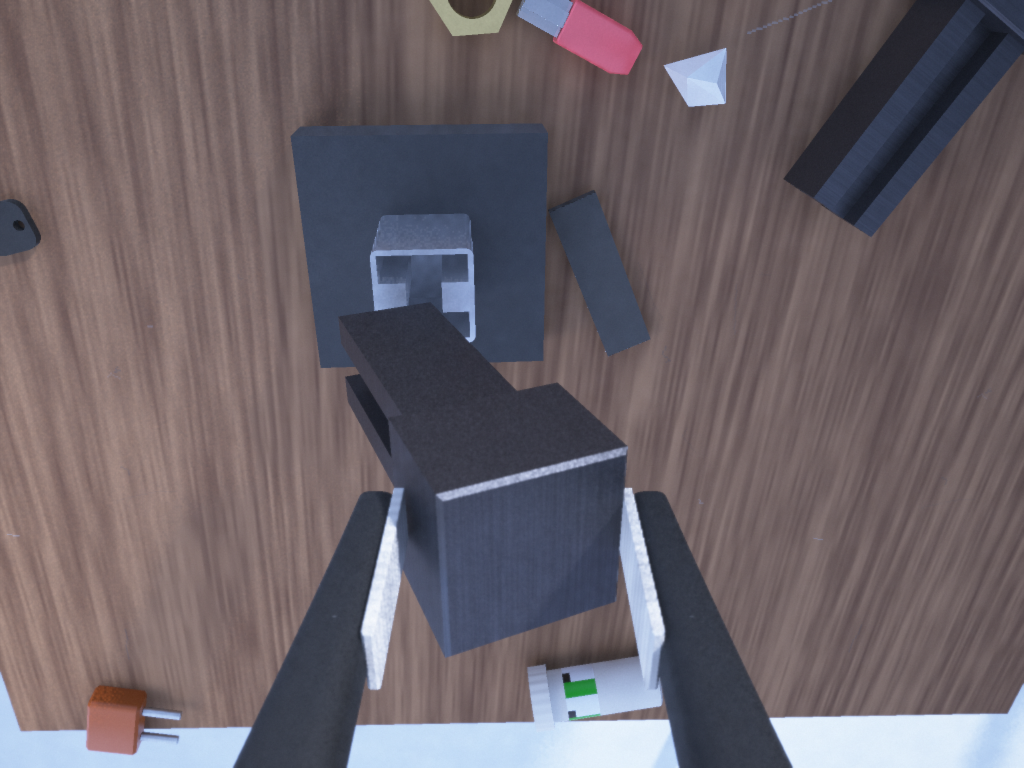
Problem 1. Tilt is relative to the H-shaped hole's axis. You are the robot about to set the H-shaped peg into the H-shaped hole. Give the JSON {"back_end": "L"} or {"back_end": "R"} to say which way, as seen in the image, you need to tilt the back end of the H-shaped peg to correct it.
{"back_end": "L"}
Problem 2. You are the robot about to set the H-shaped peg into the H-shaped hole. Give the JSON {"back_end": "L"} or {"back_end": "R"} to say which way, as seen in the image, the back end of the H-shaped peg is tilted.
{"back_end": "R"}
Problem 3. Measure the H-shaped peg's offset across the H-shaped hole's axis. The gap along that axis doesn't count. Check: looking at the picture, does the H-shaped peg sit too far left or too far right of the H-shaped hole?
Too far left
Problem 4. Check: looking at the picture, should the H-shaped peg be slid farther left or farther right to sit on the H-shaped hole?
Farther right
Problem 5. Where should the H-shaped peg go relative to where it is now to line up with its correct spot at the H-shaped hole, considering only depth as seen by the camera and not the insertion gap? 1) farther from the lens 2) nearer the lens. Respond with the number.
2
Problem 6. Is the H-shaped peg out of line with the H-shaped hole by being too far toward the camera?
No
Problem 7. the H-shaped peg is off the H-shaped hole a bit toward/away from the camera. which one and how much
away, 11 mm
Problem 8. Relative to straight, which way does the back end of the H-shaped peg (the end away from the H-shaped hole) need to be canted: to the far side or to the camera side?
Far side
